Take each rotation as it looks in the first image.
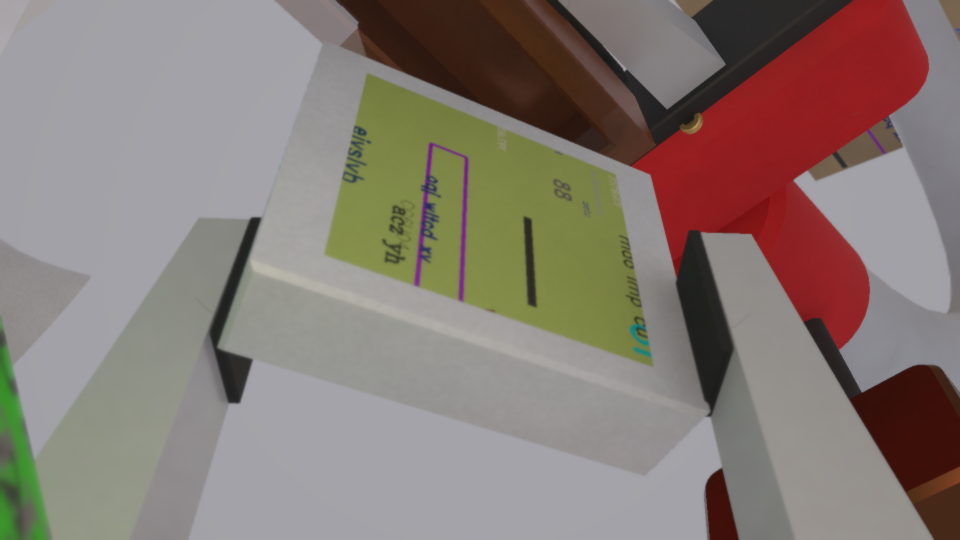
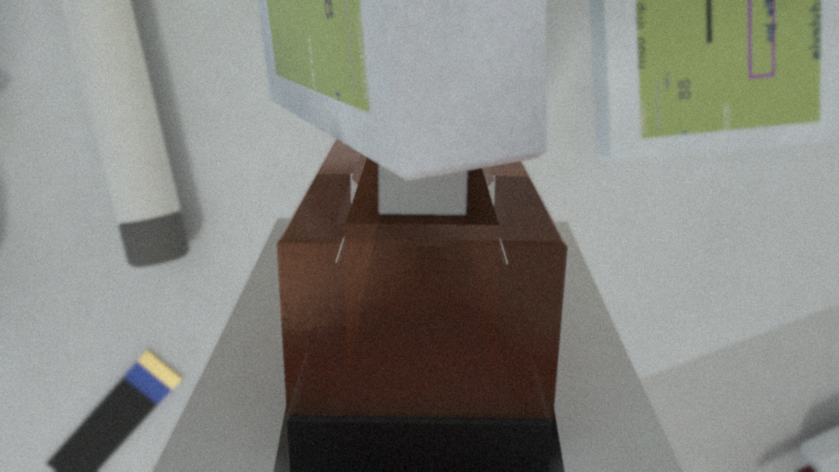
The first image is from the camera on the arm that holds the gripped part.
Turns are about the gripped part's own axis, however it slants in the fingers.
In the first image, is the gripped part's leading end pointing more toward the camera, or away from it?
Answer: away

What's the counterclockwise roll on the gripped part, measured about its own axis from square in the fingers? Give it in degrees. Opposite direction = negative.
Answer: -23

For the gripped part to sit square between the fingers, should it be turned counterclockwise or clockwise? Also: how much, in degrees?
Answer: counterclockwise, 23 degrees
